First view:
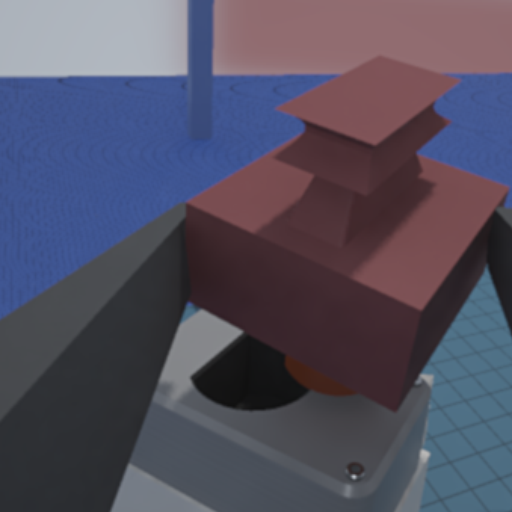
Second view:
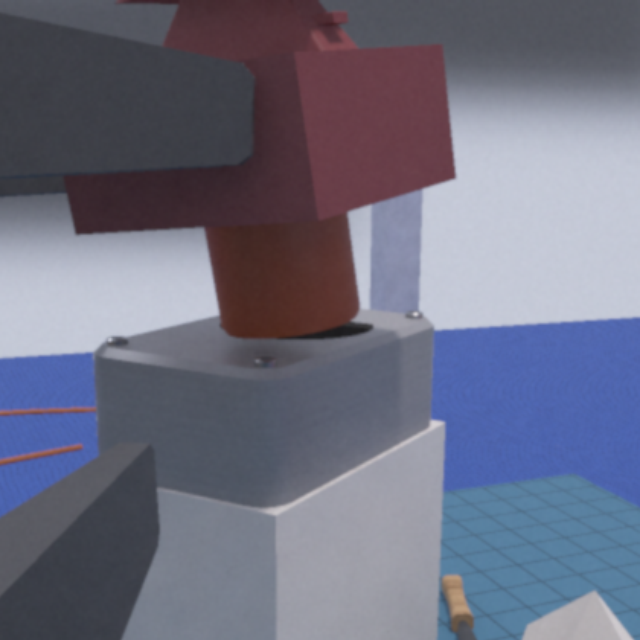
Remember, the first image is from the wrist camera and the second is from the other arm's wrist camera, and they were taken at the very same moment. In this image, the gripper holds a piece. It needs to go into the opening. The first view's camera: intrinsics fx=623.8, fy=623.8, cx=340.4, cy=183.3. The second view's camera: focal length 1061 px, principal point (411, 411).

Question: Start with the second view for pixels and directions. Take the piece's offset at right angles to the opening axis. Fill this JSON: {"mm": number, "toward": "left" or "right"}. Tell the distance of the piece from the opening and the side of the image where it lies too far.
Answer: {"mm": 1.1, "toward": "left"}

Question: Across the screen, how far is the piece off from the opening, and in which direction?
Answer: 1.1 mm to the left

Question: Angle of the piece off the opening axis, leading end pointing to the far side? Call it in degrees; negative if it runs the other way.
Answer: 1.1

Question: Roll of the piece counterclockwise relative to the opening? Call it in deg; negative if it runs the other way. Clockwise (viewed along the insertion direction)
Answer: -1.5

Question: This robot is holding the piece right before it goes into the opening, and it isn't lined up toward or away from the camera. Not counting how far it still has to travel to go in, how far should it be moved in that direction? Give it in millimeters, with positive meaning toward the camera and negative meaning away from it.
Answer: -21.8 mm

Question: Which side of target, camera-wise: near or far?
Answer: Near.
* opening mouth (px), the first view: (255, 364)
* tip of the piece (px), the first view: (334, 355)
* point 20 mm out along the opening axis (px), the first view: (258, 303)
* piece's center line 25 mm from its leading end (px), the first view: (346, 285)
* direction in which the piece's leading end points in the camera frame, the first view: [-0.12, 0.86, 0.50]
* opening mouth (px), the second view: (297, 325)
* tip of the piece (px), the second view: (292, 322)
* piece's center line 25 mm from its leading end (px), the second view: (274, 205)
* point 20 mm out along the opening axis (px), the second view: (297, 239)
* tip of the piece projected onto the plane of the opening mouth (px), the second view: (292, 343)
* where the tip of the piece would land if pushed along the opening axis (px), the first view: (333, 368)
